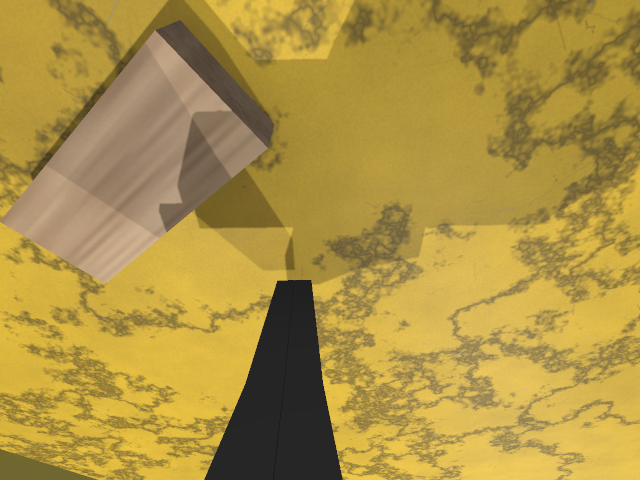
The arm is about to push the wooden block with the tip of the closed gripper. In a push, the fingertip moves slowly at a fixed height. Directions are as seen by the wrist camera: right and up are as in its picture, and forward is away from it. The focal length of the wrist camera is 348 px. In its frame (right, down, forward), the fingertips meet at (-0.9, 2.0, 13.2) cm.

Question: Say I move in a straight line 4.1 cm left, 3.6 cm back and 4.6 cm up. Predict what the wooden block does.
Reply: It slides, and turns counterclockwise by about 35° (seen from above).

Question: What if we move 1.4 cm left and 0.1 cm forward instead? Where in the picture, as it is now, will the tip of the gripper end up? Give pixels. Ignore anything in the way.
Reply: (260, 291)

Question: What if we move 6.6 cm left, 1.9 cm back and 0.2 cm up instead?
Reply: (90, 293)
